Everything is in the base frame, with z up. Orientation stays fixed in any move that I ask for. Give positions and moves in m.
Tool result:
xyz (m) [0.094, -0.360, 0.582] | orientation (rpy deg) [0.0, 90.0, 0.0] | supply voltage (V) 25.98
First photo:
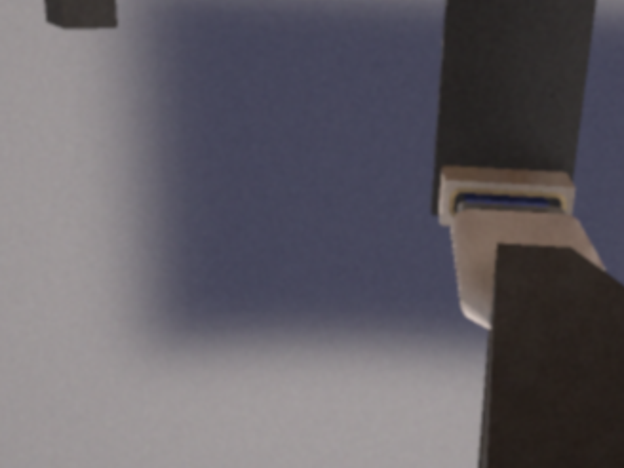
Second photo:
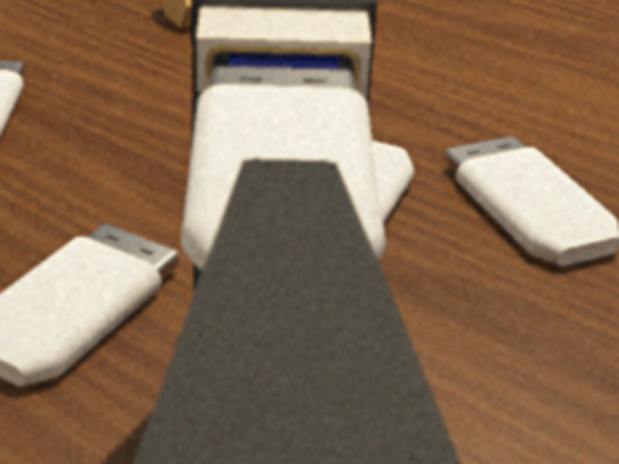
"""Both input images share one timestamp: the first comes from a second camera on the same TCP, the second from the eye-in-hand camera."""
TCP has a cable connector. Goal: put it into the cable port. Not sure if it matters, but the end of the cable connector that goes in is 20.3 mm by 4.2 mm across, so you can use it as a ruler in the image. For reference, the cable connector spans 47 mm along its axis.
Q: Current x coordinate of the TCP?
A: 0.094 m

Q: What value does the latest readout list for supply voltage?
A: 25.98 V
